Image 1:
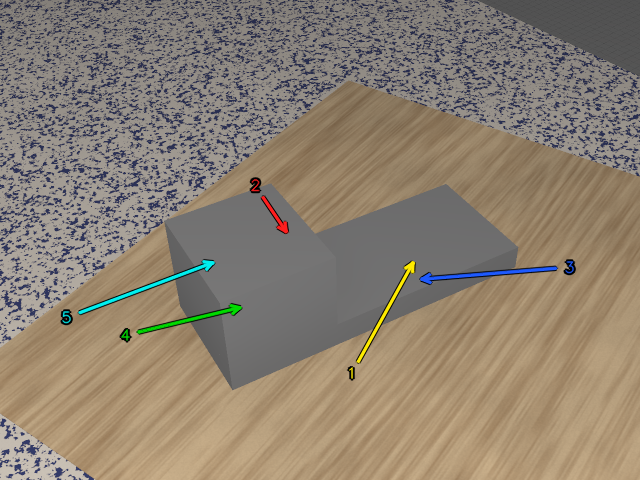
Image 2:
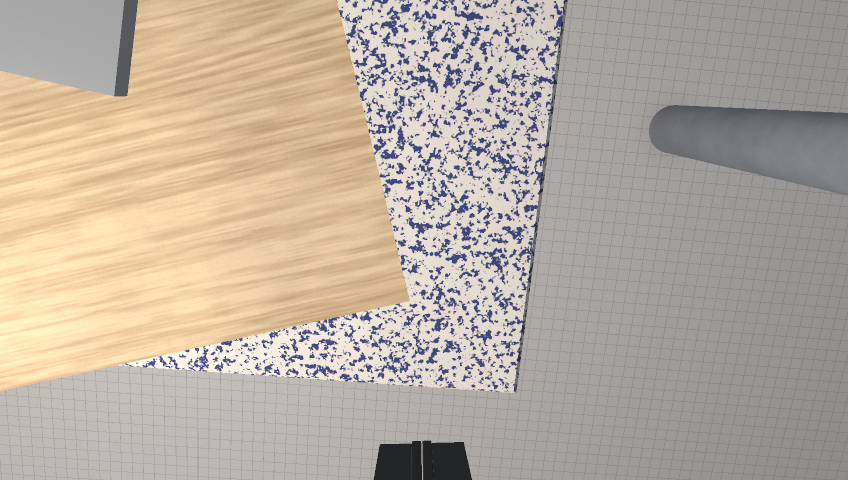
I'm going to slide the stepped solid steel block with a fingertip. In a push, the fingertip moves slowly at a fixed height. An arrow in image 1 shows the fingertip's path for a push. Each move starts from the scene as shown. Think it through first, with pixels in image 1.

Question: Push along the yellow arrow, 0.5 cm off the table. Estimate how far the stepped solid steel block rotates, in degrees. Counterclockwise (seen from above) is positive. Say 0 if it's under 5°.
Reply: Center of mass: (301, 274)
Path: (358, 361) to (412, 263)
Looking along the push, its line passes 3.7 cm right of the center of mass.
Pushing on the right turns it counterclockwise.
Answer: 21

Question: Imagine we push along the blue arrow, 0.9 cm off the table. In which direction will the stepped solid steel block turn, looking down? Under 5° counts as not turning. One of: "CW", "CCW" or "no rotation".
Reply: Center of mass: (301, 274)
Path: (555, 268) to (422, 279)
Looking along the push, its line passes 0.1 cm right of the center of mass.
The fingertip meets that side 66° from head-on, so it slides along it, and the force ends up right of the center of mass.
That turns it counterclockwise.
Answer: CCW
